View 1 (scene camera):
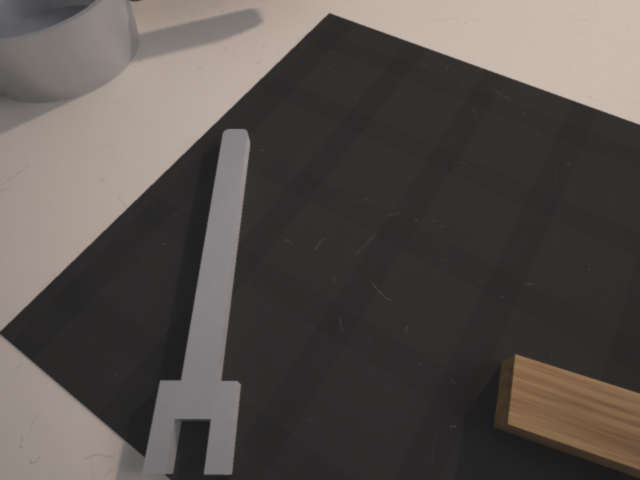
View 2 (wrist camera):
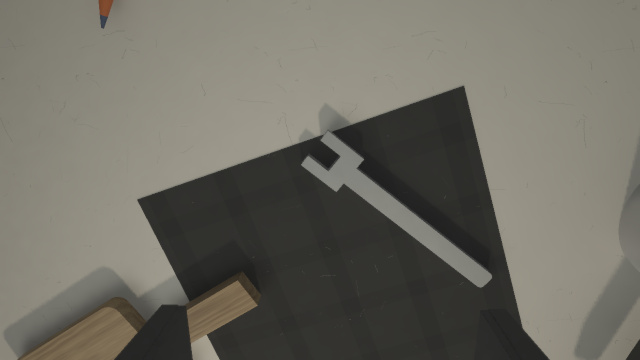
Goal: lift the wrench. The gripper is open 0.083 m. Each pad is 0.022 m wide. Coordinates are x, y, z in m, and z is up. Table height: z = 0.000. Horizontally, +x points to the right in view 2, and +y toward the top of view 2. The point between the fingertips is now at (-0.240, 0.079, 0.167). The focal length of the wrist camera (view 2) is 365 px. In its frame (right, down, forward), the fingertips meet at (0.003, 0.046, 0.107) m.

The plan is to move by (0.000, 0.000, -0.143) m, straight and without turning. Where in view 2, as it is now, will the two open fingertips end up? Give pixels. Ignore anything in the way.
(269, 189) and (394, 190)

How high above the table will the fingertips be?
0.025 m

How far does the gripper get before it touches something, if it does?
All the way
